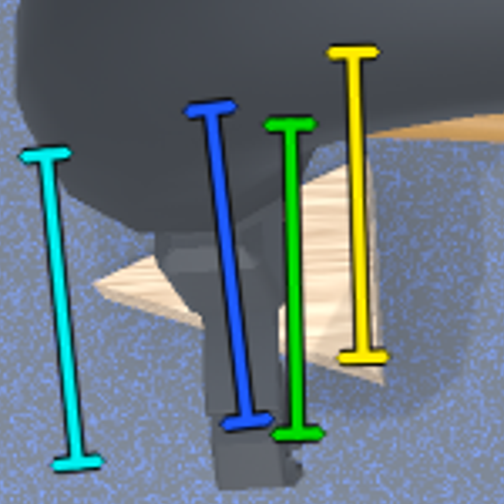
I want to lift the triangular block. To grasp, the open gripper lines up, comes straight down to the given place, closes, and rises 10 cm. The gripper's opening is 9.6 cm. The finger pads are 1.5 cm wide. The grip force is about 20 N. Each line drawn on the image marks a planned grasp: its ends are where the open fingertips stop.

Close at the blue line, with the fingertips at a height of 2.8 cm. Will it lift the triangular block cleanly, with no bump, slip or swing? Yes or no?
No
